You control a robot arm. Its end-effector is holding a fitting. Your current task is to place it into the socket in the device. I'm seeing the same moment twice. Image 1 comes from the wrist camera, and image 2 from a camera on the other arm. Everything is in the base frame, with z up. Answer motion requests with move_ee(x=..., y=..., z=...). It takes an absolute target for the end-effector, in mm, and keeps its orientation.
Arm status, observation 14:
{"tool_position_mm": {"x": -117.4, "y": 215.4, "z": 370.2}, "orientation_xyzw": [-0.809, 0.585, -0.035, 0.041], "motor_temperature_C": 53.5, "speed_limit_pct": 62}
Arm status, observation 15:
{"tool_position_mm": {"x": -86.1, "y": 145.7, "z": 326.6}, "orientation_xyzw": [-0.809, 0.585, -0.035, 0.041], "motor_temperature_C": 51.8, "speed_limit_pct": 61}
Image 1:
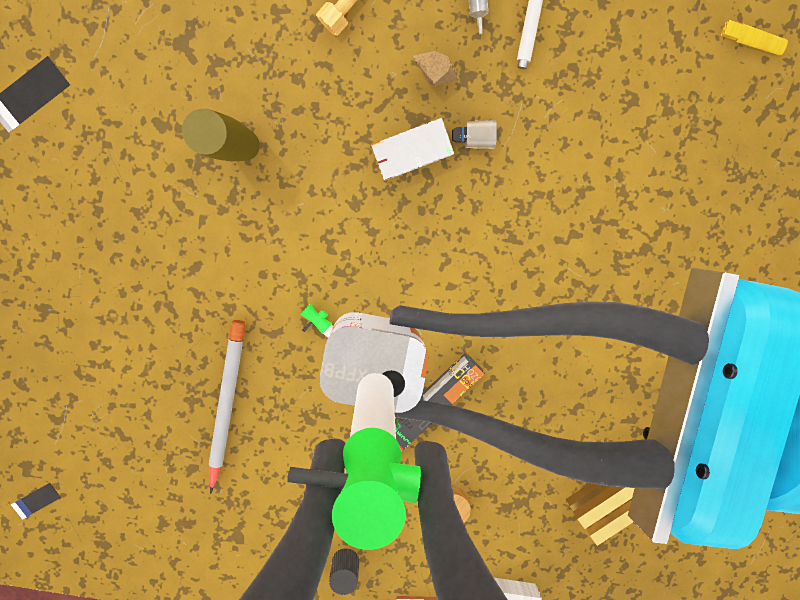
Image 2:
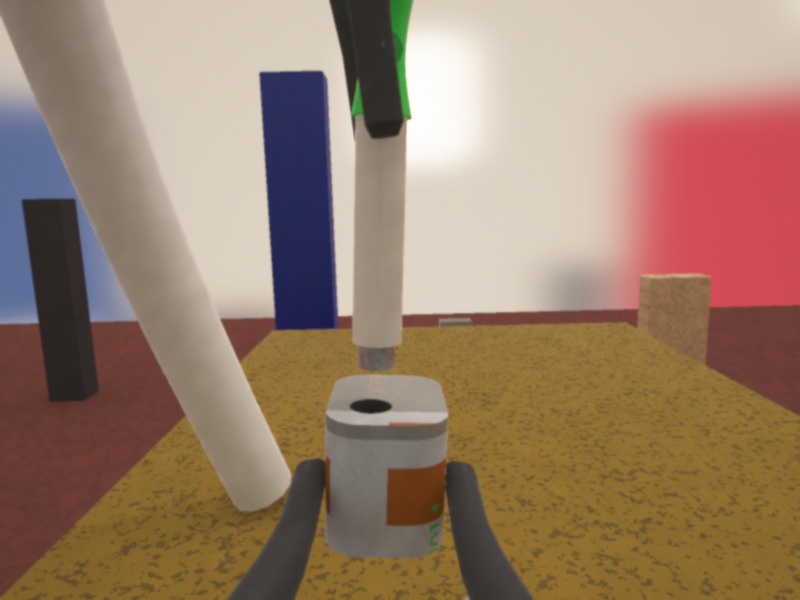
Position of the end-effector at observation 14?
{"x": -117.4, "y": 215.4, "z": 370.2}

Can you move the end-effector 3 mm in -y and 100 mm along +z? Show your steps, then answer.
Now at {"x": -86.1, "y": 145.7, "z": 326.6}
Move by {"x": 0.0, "y": -3.0, "z": 100.0}
x: -86.1 + 0.0 = -86.1
y: 145.7 - 3.0 = 142.7
z: 326.6 + 100.0 = 426.6
So: move_ee(x=-86.1, y=142.7, z=426.6)
